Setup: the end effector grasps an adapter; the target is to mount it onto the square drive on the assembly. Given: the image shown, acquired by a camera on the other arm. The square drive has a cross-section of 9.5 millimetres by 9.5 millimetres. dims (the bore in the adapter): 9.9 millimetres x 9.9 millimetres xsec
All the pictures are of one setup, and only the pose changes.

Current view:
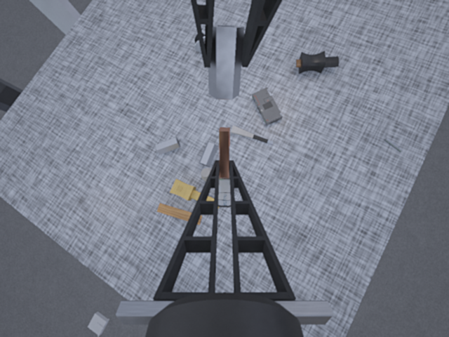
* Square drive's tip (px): [224, 129]
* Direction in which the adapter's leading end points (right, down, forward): [-0.03, 0.76, 0.65]
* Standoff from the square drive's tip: 29.5 mm

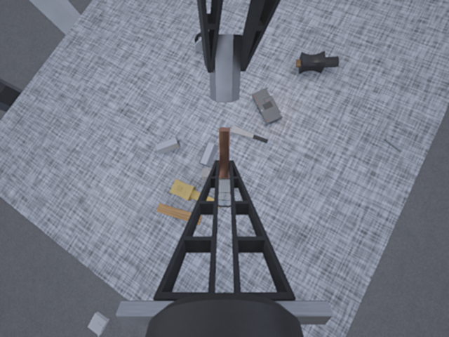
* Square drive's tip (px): [224, 129]
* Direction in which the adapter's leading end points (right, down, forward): [0.00, 0.83, 0.55]
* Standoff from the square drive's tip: 25.2 mm

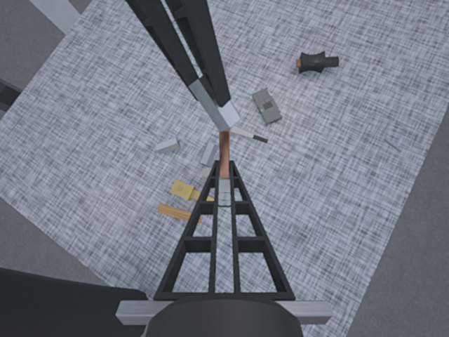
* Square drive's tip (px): [224, 129]
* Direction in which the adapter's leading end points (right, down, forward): [0.55, 0.73, 0.41]
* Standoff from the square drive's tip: 5.8 mm

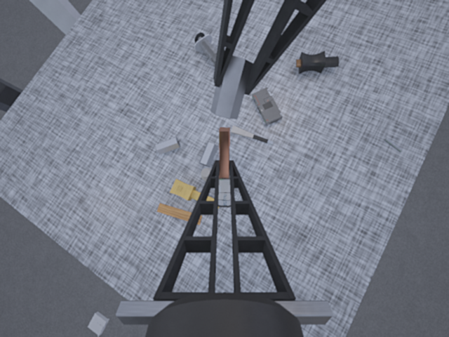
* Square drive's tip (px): [224, 129]
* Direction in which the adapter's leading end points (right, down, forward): [-0.25, 0.88, 0.40]
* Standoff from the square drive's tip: 12.6 mm

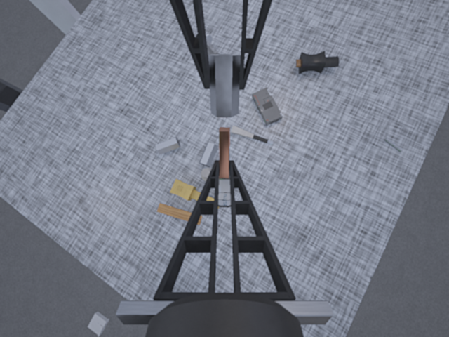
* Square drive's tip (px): [224, 129]
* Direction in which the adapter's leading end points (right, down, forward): [0.00, 0.84, 0.55]
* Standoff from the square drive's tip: 13.5 mm

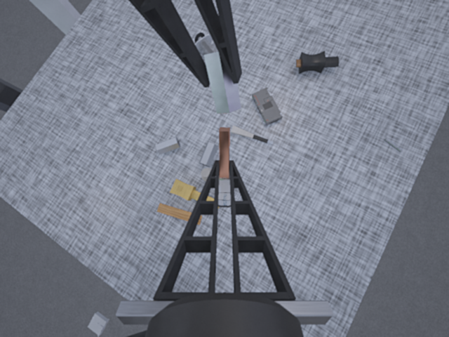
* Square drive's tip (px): [224, 129]
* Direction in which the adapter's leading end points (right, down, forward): [0.20, 0.83, 0.52]
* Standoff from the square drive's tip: 16.1 mm

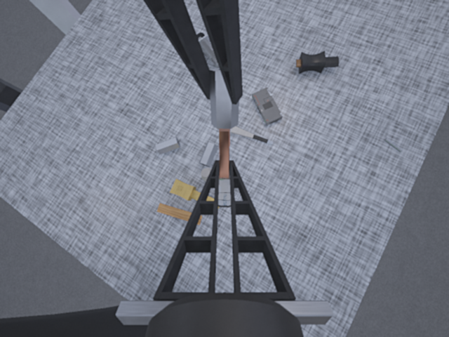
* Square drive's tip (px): [224, 129]
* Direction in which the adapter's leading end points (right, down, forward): [0.00, 0.84, 0.55]
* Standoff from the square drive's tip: 4.2 mm

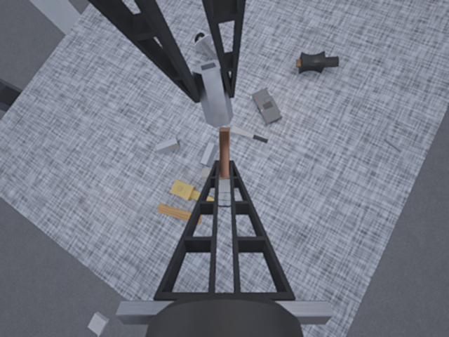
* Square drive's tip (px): [224, 129]
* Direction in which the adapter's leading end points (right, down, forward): [0.17, 0.66, 0.73]
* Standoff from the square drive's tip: 9.3 mm
